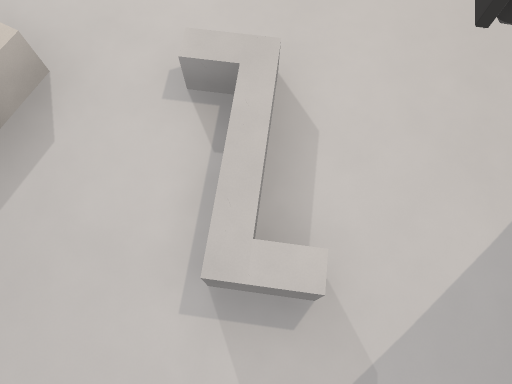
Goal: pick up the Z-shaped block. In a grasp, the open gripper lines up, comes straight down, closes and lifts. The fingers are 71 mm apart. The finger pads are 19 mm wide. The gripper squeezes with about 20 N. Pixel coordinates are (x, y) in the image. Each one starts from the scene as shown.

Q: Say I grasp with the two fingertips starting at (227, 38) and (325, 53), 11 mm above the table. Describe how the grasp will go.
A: The fingers miss it, and close on air.

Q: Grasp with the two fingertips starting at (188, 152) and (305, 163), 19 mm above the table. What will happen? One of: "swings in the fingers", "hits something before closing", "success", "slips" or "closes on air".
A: success

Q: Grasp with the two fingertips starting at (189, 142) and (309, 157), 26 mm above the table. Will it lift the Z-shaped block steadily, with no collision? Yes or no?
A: Yes

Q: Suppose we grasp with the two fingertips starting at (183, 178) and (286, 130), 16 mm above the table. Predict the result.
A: It's held firmly, and lifts cleanly.

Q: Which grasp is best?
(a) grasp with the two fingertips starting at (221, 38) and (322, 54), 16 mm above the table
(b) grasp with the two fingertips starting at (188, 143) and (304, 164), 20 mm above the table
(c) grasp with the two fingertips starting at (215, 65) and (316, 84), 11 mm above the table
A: (b)

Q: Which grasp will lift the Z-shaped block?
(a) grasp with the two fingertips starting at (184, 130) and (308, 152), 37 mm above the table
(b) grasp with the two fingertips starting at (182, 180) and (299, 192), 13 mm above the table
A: (b)

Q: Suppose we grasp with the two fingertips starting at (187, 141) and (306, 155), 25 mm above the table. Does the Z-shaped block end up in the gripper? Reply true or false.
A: true
